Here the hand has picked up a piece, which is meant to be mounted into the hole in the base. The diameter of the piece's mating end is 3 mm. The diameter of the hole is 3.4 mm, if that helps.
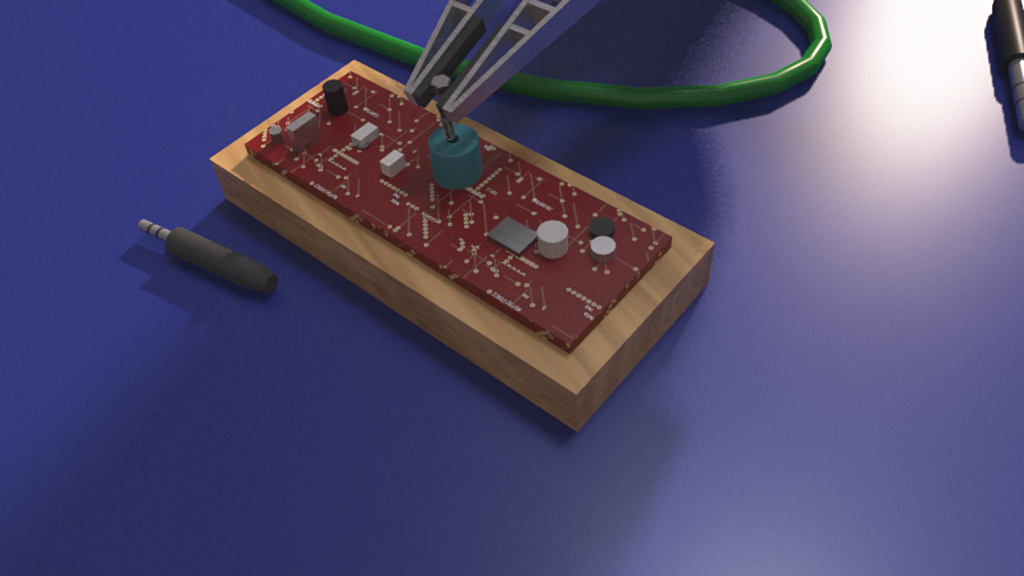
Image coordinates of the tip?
(449,136)
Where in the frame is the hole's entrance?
(453,138)
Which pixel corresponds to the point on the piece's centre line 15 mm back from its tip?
(442,90)
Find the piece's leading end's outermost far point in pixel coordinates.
(449,132)
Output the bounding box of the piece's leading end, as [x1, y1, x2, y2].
[444, 132, 455, 140]
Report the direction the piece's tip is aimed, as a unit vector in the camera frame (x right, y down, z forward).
[0.07, 0.64, 0.76]
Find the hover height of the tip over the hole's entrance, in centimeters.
0.13 cm
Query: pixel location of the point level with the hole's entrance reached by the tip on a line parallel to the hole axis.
(450,140)
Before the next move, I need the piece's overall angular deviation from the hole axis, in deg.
1°
